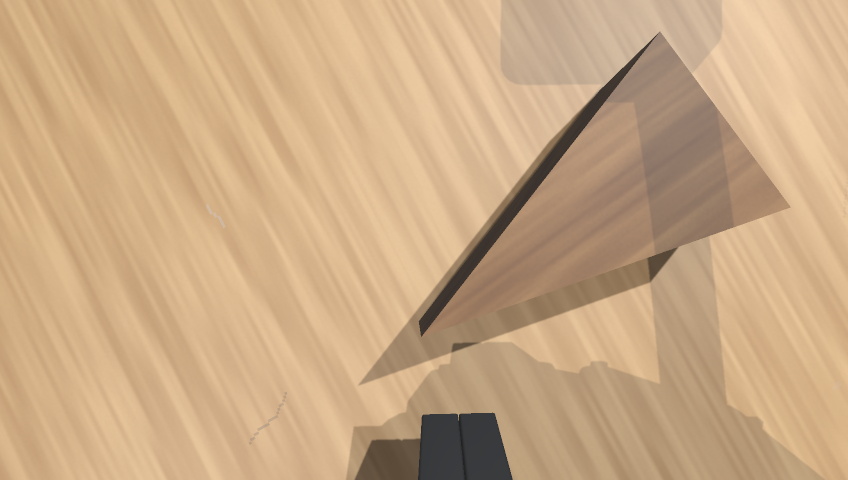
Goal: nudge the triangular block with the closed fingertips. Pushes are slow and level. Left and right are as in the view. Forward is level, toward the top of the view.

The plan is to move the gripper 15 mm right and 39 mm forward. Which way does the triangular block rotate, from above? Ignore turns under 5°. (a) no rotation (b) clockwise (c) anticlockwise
b
